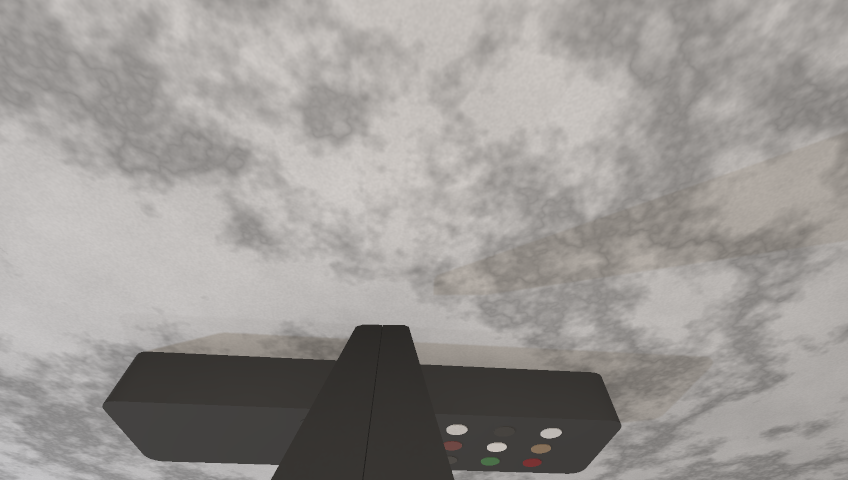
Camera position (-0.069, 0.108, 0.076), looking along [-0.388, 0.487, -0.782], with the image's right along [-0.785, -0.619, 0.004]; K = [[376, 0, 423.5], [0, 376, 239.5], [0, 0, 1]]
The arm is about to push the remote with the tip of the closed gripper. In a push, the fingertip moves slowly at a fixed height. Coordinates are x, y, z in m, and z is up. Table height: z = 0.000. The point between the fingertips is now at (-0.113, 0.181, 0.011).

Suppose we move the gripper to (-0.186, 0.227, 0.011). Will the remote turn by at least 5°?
Yes.
